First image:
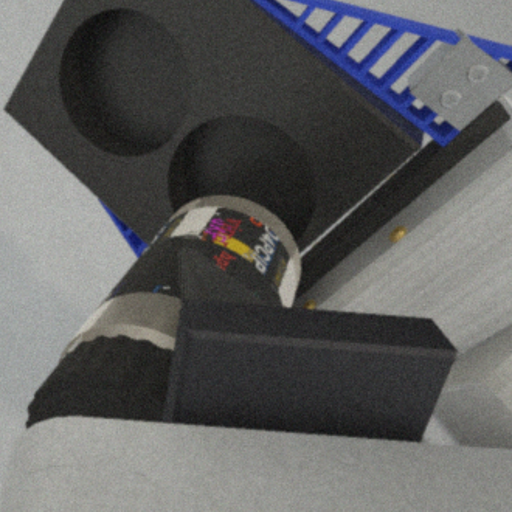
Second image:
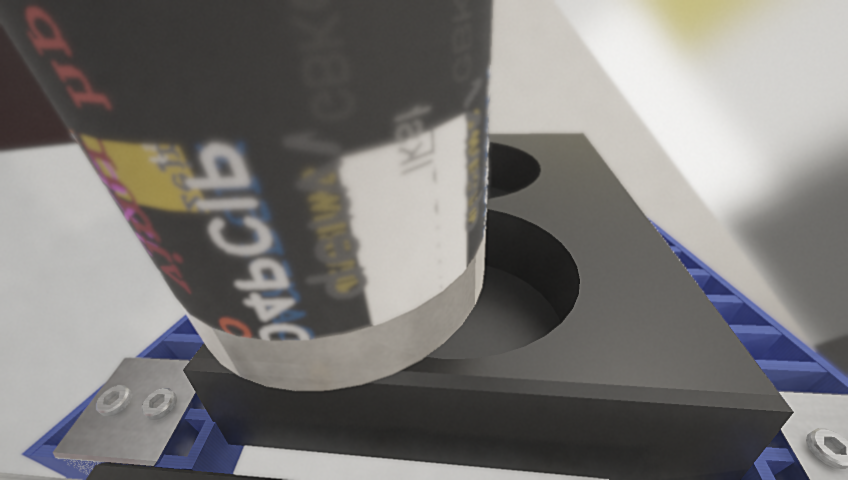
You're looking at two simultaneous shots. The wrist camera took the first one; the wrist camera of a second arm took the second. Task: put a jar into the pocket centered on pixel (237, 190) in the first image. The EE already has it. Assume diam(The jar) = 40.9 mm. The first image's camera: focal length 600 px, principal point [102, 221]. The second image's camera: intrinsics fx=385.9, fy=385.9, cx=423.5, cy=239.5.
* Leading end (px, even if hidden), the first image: [229, 257]
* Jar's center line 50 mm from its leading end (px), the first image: [173, 357]
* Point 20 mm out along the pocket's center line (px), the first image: [215, 213]
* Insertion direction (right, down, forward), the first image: [0.47, -0.35, 0.81]
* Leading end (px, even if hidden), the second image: [348, 276]
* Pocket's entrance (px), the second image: [451, 262]
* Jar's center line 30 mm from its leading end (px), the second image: [297, 68]
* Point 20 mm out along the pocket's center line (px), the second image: [451, 157]
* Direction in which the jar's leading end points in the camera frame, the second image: [0.07, 0.80, 0.60]
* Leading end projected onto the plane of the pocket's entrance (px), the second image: [353, 302]
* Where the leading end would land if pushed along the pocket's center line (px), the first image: [234, 250]

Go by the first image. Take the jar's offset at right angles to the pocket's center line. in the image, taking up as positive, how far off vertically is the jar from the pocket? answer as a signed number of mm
-19 mm

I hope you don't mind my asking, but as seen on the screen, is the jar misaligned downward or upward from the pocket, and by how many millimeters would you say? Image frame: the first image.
Downward, 19 mm

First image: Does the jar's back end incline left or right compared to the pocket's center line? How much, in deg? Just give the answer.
Right, 3°

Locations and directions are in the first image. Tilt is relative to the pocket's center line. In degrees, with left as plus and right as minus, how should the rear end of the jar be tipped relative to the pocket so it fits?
+3°

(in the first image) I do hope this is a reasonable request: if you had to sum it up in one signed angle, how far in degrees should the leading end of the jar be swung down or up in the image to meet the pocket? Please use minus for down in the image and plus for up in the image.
-3°

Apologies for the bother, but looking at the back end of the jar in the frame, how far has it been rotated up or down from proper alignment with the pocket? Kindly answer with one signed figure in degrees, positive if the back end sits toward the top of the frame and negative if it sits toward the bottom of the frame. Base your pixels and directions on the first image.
-3°

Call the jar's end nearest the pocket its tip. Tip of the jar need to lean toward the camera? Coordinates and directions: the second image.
Yes

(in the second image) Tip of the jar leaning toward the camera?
No

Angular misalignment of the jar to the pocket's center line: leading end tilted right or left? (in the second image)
Right
